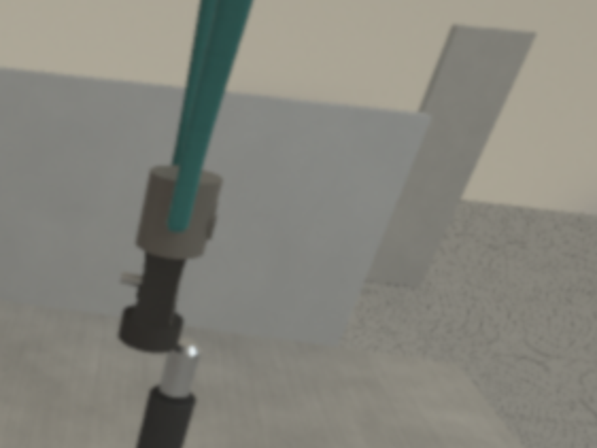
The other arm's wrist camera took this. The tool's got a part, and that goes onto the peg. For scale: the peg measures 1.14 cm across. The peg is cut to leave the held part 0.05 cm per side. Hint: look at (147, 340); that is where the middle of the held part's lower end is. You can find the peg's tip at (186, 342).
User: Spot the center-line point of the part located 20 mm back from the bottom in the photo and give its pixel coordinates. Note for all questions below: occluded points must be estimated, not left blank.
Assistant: (160, 284)
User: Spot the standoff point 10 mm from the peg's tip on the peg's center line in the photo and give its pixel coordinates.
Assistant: (193, 316)
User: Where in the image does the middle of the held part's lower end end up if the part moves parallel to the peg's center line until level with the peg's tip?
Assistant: (147, 341)
